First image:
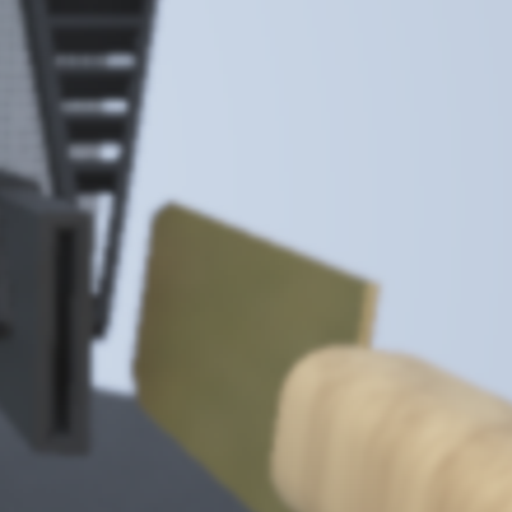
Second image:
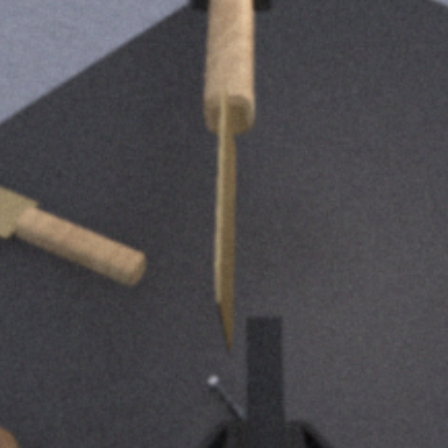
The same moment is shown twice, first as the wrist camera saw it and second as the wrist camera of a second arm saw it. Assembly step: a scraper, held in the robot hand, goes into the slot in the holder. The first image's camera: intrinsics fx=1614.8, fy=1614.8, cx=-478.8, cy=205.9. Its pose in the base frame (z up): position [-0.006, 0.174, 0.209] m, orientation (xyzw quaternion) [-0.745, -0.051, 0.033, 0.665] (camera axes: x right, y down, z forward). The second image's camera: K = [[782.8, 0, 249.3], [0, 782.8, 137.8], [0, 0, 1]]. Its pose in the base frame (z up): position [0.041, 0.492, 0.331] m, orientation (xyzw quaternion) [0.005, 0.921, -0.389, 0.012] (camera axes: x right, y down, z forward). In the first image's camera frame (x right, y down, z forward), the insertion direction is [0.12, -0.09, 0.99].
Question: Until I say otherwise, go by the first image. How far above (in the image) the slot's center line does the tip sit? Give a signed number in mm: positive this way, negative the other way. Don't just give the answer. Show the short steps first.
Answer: Tip at [142, 294], slot at [64, 334]
Gap along the axis ≈ 3.2 mm
Pushed straight in, it lands at [136, 291]
Its miss has a component of 44.4 px toward the top of the picture
Scale that way ≈ 7.33 px/mm
Offset = 44.4 / 7.33 = 6.1 mm
Answer: 6.1
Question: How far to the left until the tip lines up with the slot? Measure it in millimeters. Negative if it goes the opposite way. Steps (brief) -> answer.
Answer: Tip at [142, 294], slot at [64, 334]
Gap along the axis ≈ 3.2 mm
Pushed straight in, it lands at [136, 291]
Its miss has a component of 69.9 px to the right
Scale that way ≈ 7.66 px/mm
Offset = 69.9 / 7.66 = 9.1 mm
Answer: 9.1
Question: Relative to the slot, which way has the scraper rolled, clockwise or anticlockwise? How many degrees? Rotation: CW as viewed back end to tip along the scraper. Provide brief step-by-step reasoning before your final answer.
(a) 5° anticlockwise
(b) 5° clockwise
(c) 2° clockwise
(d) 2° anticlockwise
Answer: Across its tip, its midline runs from [132, 371] to [152, 216]
Matched to the slot, that would run from [139, 372] to [145, 216]
So it's rolled about 5° clockwise
Answer: b
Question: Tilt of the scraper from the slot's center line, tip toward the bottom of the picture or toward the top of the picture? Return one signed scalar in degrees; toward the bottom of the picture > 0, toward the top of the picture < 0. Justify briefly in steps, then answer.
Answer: Tip at [142, 294]
50 mm back along its center line: [270, 378]
If it were straight, that would be at [270, 364]
The difference has a component of 14.8 px toward the bottom of the picture
At about 9.67 px/mm, that's 14.8 / 9.67 = 1.5 mm
Its back end leans asin(1.5 / 50) = 2° that way, so its tip points toward the top of the picture
Answer: -2
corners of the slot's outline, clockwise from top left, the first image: [58, 231], [76, 231], [70, 436], [53, 436]
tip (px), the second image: [223, 329]
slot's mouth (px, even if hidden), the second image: [263, 355]
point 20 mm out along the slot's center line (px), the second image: [262, 282]
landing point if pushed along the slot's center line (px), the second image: [223, 341]
